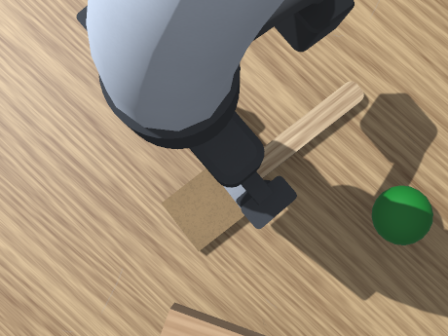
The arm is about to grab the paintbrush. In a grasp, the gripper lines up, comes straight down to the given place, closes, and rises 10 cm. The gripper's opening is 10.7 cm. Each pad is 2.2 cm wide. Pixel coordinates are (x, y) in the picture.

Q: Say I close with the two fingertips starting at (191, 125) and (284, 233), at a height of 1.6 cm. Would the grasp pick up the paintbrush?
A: No.
